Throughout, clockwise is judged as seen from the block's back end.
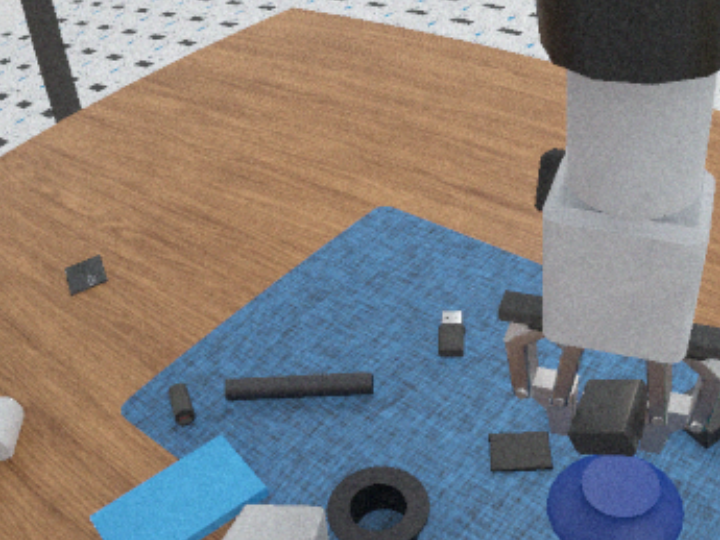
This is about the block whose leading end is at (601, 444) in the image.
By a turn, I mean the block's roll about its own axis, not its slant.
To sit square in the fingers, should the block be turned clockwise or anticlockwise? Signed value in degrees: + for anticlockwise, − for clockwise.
21

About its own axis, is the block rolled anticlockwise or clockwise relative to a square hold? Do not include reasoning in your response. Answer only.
Clockwise
